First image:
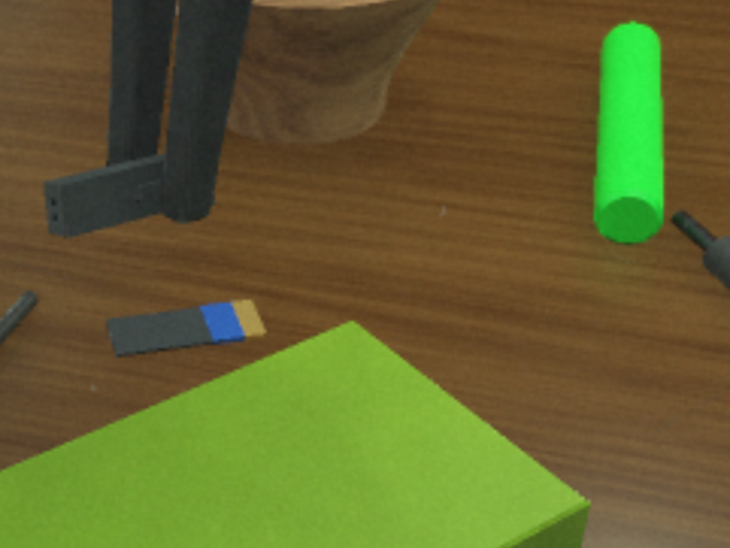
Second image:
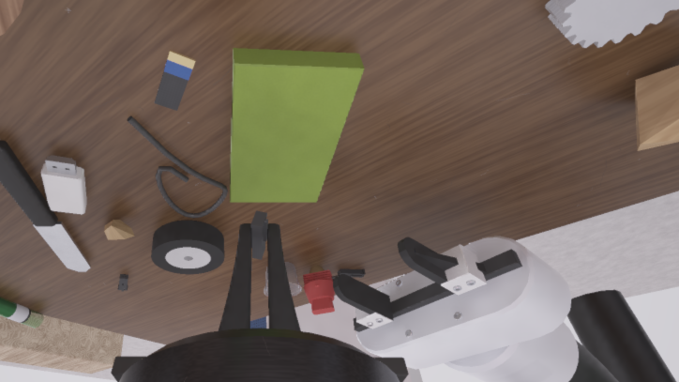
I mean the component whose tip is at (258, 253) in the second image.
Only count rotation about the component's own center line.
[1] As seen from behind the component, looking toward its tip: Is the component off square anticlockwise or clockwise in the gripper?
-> Clockwise
